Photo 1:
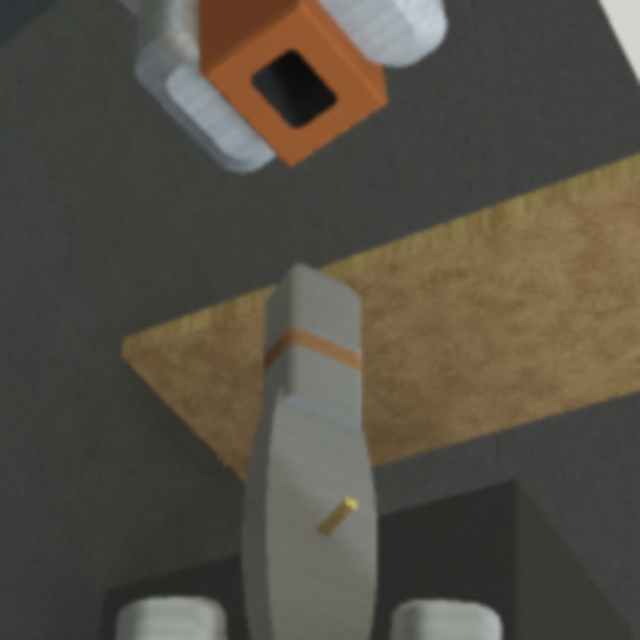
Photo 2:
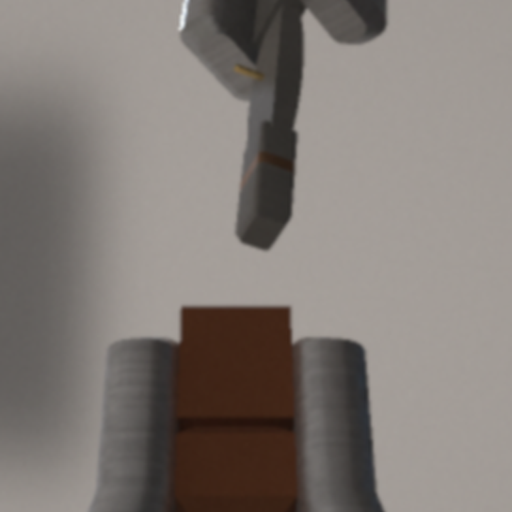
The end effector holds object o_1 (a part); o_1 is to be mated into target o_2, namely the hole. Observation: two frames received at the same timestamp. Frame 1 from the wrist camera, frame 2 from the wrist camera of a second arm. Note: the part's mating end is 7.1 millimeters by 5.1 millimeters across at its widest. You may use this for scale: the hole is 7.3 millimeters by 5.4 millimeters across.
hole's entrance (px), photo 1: [294, 90]
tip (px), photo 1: [312, 288]
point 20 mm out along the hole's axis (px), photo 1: [304, 230]
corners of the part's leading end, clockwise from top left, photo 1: [297, 261], [352, 286], [327, 315], [273, 291]
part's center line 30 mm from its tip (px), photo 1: [309, 568]
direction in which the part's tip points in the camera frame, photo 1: [0.03, -0.82, 0.56]
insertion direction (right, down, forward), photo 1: [-0.03, -0.79, 0.62]
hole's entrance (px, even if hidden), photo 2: [235, 340]
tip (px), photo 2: [262, 233]
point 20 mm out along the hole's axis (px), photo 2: [235, 202]
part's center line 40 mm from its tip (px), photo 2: [281, 24]
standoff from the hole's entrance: 19.9 mm
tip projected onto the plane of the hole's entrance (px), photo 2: [264, 369]
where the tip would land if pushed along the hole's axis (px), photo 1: [302, 149]
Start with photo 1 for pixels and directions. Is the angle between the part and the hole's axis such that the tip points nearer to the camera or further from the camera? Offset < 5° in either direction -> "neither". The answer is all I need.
neither
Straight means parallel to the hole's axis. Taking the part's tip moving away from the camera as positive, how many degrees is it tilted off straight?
-4°
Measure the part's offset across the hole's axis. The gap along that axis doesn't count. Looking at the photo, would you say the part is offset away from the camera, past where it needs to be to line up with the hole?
Yes
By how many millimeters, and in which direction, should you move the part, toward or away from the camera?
6.5 mm toward the camera
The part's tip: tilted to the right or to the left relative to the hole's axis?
right
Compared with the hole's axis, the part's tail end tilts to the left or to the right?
left
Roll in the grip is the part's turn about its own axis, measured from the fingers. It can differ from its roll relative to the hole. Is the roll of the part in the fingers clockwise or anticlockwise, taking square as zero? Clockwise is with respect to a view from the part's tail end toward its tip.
clockwise
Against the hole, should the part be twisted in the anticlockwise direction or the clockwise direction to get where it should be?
clockwise
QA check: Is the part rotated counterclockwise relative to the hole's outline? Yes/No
Yes
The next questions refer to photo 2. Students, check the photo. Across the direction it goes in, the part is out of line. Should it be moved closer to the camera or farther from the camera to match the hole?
Closer
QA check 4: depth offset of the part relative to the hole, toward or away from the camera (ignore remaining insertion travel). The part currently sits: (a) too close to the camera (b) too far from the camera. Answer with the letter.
b
